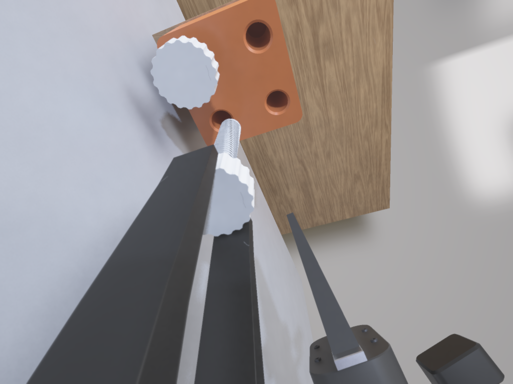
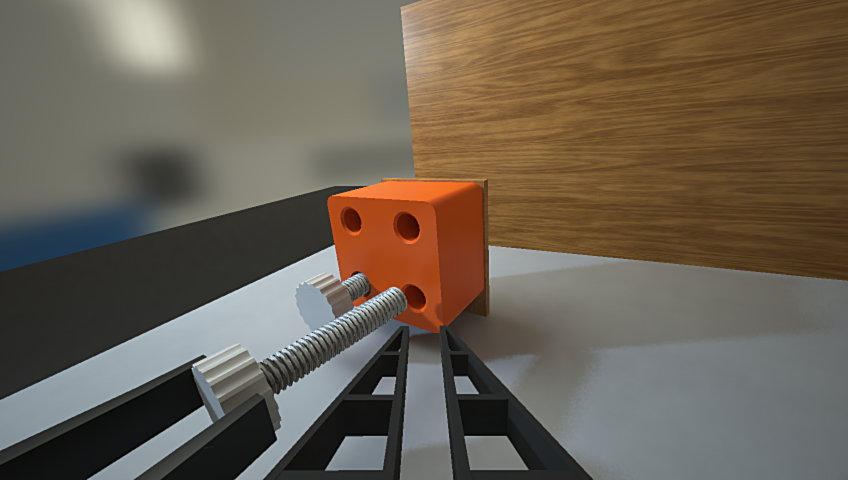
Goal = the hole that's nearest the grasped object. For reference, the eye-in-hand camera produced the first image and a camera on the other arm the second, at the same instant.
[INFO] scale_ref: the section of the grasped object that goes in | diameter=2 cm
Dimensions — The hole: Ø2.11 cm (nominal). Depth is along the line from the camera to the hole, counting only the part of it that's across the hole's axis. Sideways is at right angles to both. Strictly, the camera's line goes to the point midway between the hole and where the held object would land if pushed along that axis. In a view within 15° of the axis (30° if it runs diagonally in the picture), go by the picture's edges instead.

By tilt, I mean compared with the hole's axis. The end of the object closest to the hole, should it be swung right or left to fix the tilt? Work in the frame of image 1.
It should be swung left.

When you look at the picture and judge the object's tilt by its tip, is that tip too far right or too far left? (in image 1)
The tip is too far right.

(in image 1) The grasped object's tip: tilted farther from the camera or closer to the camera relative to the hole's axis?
farther

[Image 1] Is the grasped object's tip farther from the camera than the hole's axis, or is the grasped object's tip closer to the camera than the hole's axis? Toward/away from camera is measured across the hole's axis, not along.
closer

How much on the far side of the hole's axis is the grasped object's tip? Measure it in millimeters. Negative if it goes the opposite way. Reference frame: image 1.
-3.8
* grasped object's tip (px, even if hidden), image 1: [230, 128]
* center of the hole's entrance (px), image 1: [221, 121]
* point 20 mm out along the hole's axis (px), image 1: [220, 129]
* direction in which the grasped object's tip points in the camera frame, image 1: [0.01, -0.55, 0.84]
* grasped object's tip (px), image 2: [397, 298]
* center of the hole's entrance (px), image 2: [413, 298]
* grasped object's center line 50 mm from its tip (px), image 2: [342, 332]
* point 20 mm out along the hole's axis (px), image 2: [397, 310]
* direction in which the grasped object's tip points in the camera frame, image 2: [0.65, -0.30, 0.70]
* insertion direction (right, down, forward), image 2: [0.58, -0.31, 0.76]
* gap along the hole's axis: 20.5 mm
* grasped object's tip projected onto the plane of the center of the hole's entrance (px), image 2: [414, 287]
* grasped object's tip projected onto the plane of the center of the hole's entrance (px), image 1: [232, 119]
